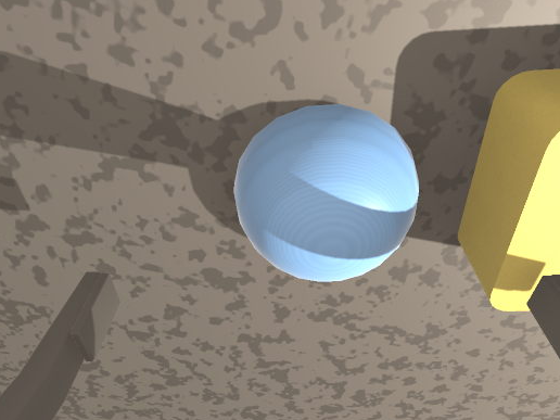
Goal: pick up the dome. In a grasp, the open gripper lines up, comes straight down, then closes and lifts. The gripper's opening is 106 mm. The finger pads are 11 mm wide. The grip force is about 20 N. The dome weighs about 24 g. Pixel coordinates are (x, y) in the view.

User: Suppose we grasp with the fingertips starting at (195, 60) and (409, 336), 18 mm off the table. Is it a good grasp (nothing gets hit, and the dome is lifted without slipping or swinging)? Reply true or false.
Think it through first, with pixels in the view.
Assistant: Way in: clear.
The fingers overlap it by 8 mm from their tips.
They meet a corner or a slope.
That's too steep for friction to hold.
Answer: false
